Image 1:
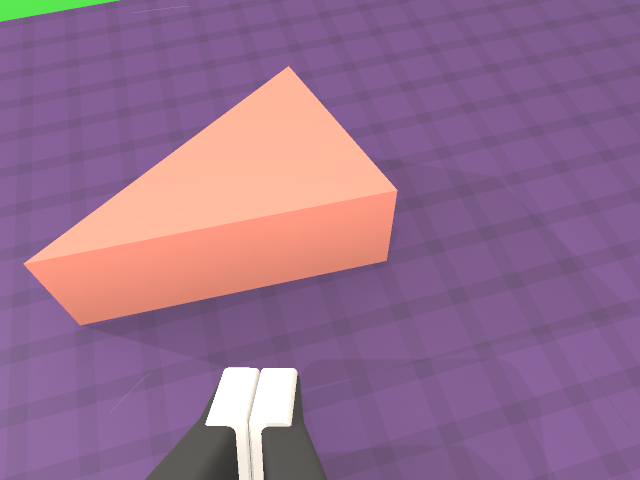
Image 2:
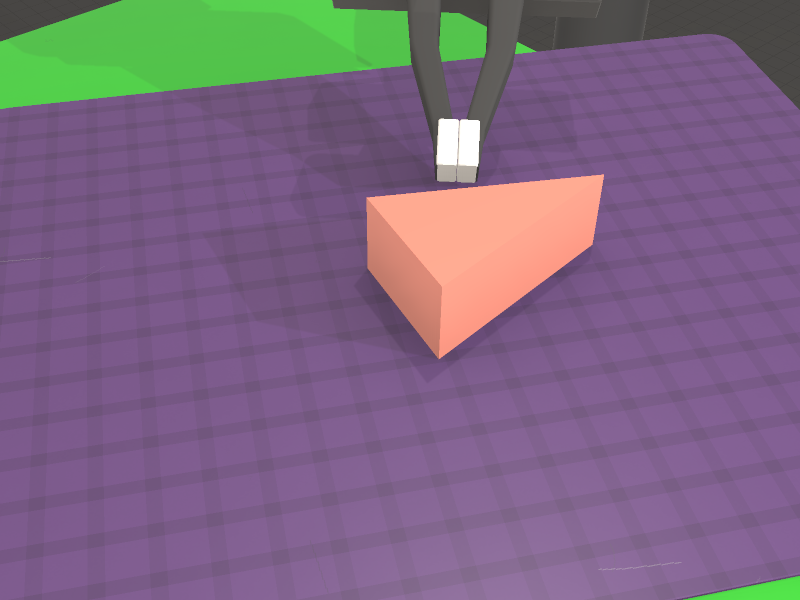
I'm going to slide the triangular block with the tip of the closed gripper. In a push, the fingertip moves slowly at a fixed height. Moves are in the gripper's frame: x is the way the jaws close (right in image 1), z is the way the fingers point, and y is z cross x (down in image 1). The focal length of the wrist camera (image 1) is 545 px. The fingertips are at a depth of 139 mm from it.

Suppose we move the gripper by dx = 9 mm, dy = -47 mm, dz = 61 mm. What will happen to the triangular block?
It slides, and turns counterclockwise by about 30° (seen from above).

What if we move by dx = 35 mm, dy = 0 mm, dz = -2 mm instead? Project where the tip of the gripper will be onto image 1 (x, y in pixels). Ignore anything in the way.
[399, 415]

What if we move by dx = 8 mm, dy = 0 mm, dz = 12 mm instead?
[297, 383]

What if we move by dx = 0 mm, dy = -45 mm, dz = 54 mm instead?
[277, 187]

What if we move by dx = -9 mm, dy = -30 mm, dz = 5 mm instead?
[225, 295]
